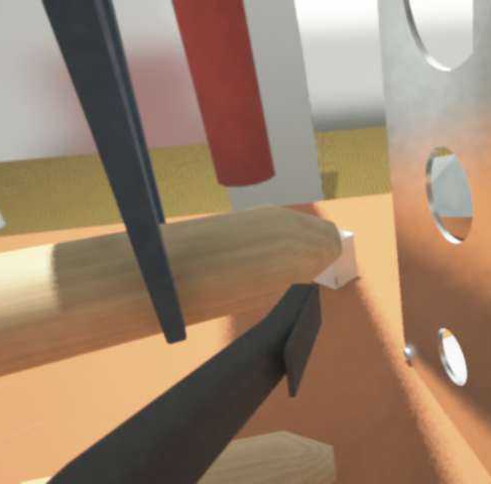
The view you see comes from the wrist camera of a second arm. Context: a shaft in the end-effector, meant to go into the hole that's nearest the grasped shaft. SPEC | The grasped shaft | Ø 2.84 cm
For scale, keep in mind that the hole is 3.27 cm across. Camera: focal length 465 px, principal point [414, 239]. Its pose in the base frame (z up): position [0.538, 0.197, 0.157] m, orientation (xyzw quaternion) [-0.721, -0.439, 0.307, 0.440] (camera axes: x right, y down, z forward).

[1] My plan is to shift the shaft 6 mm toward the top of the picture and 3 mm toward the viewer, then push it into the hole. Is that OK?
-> No. Tilt the shaft's rear end 3° away from the viewer, pivoting on its leading end. Then make that move, and guide it straight in.
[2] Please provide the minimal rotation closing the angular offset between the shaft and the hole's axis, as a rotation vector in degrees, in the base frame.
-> [2, 0, -3]
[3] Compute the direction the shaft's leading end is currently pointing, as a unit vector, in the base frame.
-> [-0.05, 1.00, -0.03]
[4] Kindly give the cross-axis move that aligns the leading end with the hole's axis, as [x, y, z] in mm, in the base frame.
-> [0.4, 0.0, 6.3]
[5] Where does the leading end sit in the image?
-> [335, 239]
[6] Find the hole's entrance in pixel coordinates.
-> [447, 195]
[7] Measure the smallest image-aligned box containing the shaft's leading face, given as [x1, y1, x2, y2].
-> [329, 221, 342, 256]
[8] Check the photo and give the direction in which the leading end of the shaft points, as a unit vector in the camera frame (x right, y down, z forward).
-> [0.88, -0.22, 0.42]
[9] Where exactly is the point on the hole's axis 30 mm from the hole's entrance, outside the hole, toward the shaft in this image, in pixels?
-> [362, 214]
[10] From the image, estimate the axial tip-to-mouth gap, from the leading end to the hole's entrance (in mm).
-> 39 mm
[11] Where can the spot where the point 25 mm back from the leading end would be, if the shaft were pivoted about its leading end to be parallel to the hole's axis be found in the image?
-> [252, 258]
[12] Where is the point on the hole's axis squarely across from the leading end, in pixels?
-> [333, 220]
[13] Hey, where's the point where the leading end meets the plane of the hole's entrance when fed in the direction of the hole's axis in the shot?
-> [446, 212]
